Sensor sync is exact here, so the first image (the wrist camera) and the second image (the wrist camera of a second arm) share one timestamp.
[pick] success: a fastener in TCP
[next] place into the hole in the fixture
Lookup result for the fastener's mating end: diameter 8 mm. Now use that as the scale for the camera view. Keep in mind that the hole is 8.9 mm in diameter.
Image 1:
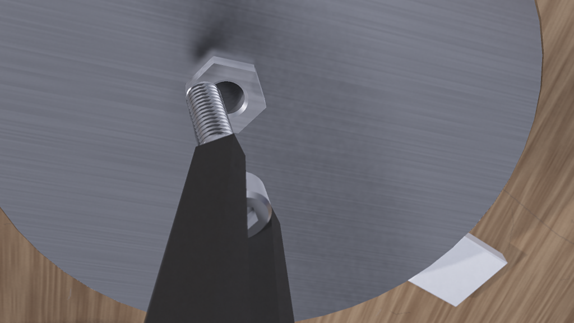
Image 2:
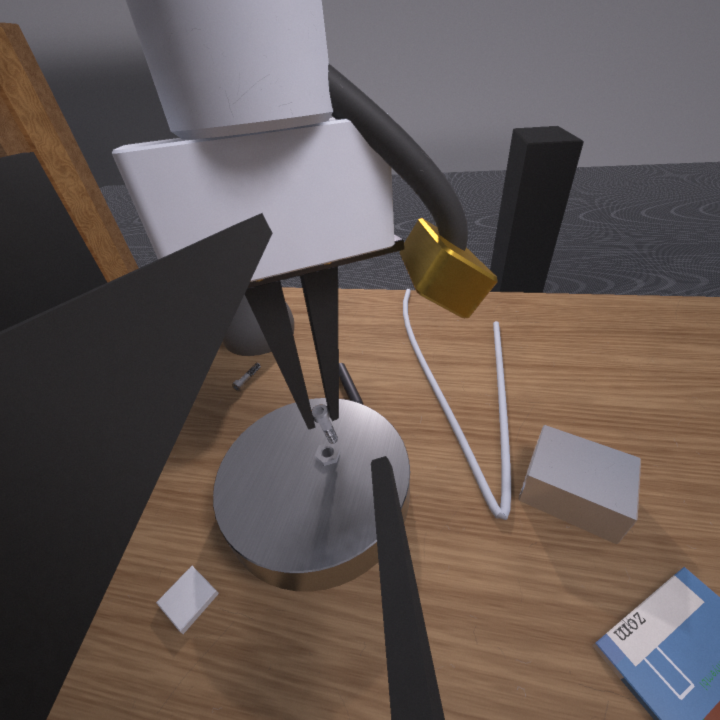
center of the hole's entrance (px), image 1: [226, 99]
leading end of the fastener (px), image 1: [202, 95]
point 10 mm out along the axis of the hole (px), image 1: [227, 120]
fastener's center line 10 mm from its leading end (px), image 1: [210, 121]
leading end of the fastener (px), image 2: [333, 439]
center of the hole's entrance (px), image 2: [327, 451]
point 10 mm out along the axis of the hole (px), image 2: [325, 443]
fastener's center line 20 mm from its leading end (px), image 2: [326, 426]
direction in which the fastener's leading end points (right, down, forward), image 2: [0.19, 0.65, 0.73]
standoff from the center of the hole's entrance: 0.008 m
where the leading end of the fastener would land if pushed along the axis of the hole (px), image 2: [334, 445]
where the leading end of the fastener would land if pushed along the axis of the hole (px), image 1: [202, 80]
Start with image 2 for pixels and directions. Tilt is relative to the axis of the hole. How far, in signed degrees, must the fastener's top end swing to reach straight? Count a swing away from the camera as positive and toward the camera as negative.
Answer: +7°
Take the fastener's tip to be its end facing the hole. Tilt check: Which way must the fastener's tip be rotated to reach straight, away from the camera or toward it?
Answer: The tip must be rotated 7° toward the camera.
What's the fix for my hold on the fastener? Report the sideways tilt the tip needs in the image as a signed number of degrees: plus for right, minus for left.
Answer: -8°
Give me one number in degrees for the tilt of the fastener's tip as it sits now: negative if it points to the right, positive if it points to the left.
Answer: -8°
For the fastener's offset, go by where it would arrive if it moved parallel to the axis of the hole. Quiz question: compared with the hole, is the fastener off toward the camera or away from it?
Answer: Away from it
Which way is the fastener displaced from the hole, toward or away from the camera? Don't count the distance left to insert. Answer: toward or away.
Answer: away
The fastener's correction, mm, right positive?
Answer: -6 mm
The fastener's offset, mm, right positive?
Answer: 6 mm
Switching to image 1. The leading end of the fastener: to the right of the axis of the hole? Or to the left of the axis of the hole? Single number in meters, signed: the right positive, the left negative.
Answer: -0.005
